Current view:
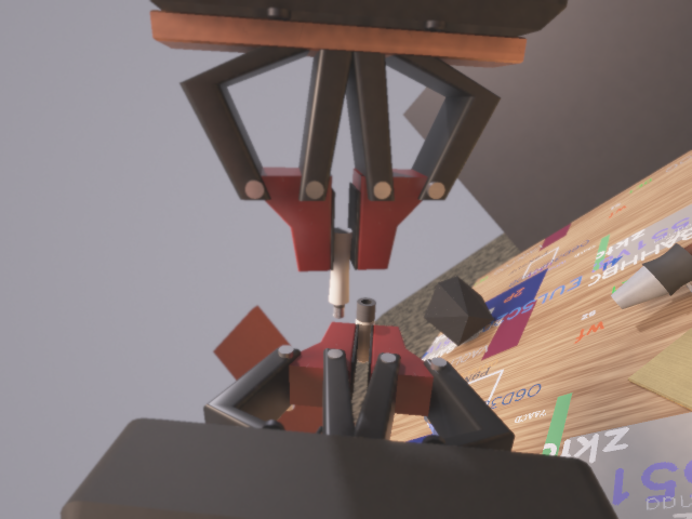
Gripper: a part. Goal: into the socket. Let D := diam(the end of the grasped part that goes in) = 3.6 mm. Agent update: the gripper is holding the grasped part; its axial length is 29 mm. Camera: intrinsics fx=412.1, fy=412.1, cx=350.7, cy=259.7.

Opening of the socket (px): [366, 301]
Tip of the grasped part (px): [338, 316]
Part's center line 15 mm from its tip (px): [340, 272]
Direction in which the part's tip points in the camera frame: [-0.04, 0.93, 0.36]
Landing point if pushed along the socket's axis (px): [338, 322]
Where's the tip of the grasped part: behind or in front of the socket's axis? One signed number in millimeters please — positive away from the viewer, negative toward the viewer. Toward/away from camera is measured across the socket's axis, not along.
-15.8
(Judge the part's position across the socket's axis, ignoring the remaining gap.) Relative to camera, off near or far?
Near
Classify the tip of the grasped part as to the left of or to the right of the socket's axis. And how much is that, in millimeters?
9.1 mm left
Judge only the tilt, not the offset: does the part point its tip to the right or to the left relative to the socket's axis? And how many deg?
0°
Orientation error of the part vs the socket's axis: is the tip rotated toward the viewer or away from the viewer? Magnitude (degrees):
0°
